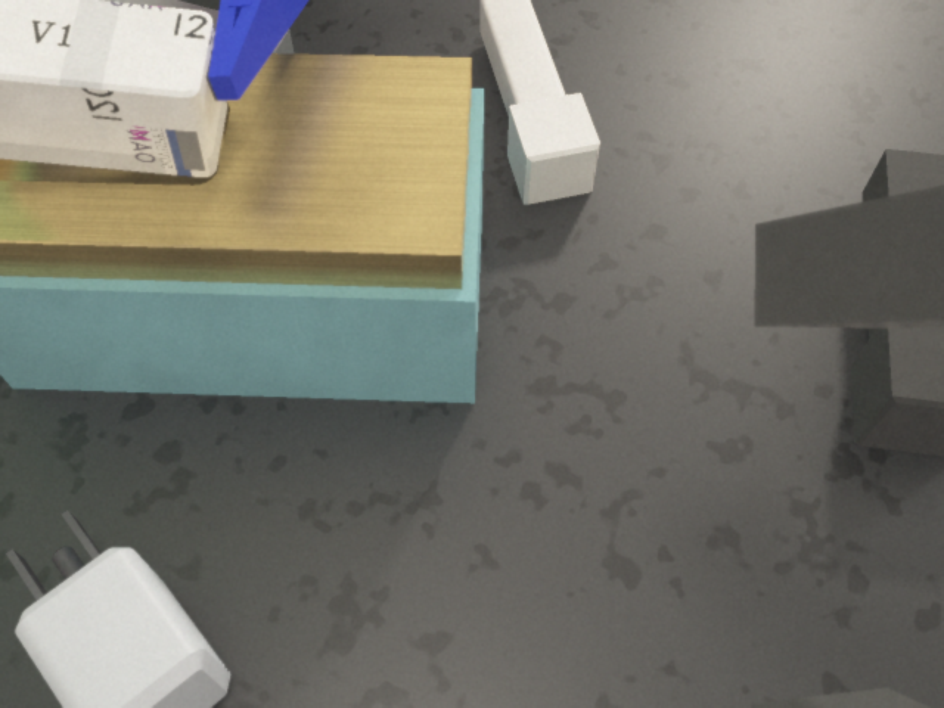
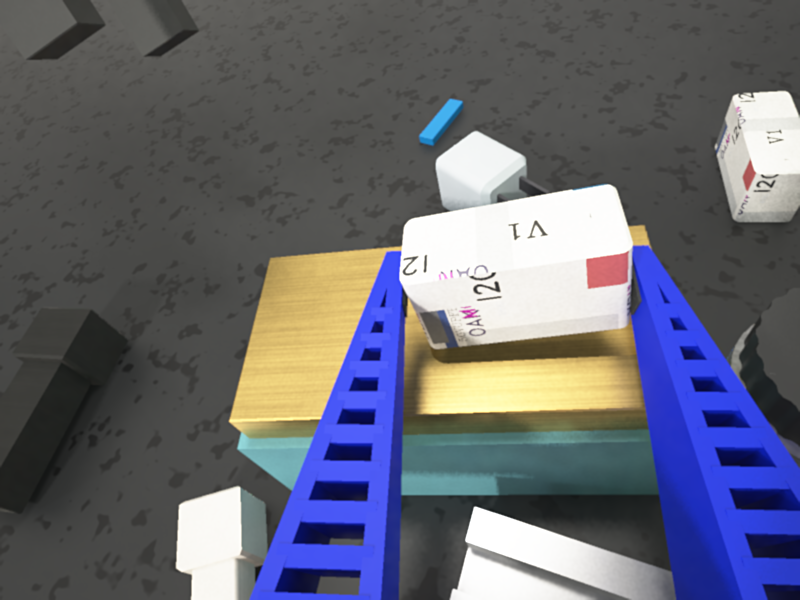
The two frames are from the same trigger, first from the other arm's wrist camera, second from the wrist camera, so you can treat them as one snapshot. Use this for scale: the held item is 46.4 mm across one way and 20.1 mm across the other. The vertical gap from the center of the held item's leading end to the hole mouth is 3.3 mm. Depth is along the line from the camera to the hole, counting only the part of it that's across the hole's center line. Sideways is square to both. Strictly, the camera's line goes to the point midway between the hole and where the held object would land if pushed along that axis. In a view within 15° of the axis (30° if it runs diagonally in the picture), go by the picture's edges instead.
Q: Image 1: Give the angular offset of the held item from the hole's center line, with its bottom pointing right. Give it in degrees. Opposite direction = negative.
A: -3
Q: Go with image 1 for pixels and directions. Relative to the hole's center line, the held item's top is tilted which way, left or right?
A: right
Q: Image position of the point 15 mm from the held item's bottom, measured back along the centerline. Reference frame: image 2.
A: [513, 267]
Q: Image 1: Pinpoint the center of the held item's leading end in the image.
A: [107, 128]
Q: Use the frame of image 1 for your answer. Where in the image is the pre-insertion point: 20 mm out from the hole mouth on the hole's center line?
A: [69, 64]
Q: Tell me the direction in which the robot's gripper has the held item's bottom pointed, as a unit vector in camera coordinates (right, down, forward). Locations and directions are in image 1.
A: [-0.10, 0.40, 0.91]
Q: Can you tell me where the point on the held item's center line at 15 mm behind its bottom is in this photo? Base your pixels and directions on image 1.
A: [90, 80]
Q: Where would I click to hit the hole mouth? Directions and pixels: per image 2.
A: [531, 316]
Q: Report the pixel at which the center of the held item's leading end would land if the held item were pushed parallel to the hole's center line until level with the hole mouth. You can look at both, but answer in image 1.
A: [112, 139]
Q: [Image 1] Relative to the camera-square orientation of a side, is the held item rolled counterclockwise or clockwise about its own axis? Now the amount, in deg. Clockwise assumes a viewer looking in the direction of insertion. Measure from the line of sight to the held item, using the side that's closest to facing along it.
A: 26° clockwise
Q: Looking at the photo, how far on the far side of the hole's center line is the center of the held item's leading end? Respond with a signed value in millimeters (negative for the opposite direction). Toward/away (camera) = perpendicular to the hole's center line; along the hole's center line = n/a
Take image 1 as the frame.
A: -1.7
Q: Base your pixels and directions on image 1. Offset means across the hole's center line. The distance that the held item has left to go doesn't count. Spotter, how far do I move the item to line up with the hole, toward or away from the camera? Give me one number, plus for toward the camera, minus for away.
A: -1.7 mm
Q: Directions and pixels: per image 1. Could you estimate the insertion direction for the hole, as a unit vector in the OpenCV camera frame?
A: [0.01, 0.48, 0.88]
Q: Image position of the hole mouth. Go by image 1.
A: [103, 136]
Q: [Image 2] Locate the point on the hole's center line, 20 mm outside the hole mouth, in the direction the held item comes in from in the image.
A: [531, 267]
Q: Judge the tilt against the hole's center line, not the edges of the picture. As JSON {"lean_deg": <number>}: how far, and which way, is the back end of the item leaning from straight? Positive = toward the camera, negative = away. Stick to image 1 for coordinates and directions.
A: {"lean_deg": 7}
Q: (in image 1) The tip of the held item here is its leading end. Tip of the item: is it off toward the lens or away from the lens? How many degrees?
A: Away from the lens, 7°
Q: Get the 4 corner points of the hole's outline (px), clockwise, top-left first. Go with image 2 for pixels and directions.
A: [431, 284], [628, 270], [650, 354], [430, 364]
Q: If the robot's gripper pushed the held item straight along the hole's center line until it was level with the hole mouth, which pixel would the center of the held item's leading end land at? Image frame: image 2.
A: [522, 314]
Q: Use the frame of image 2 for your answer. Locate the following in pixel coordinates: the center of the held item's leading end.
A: [522, 307]
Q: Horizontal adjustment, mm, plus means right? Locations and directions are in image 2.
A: 2.2 mm
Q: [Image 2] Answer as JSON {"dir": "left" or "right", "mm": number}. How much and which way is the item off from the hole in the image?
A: {"dir": "left", "mm": 2.2}
